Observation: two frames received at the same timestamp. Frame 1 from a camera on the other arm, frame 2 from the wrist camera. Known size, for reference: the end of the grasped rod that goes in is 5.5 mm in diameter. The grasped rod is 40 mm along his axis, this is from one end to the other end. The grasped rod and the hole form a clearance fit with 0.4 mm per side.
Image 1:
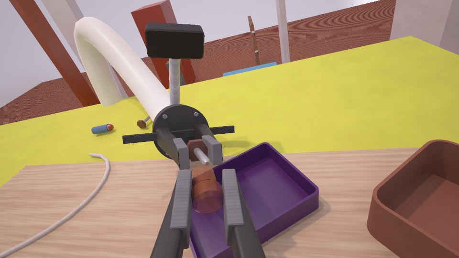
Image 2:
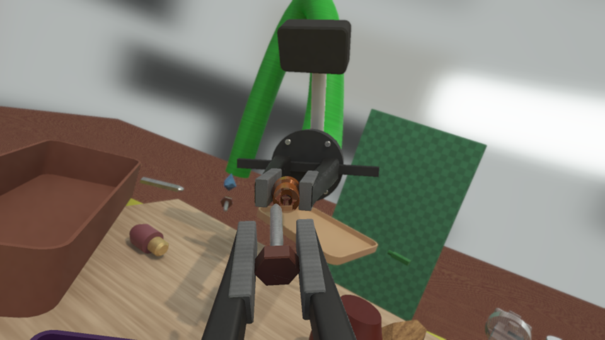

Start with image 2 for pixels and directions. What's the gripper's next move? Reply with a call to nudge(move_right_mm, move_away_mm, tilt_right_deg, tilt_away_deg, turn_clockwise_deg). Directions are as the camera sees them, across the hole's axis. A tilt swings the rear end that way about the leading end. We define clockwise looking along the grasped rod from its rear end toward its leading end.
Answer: nudge(4.8, -0.8, -6, -22, 0)
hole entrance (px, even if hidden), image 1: (202, 173)
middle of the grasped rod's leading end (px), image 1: (207, 163)
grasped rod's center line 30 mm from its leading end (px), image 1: (197, 152)
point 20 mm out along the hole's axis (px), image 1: (197, 153)
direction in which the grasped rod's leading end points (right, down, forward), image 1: [0.33, 0.14, -0.93]
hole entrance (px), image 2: (286, 200)
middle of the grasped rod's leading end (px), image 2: (275, 205)
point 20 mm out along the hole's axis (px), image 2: (285, 212)
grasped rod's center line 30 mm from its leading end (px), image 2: (276, 252)
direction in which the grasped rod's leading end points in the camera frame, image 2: [-0.09, -0.53, 0.84]
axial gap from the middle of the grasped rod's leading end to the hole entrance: 8.8 mm
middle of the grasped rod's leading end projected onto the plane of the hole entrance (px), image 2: (276, 200)
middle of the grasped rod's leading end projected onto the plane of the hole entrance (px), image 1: (210, 172)
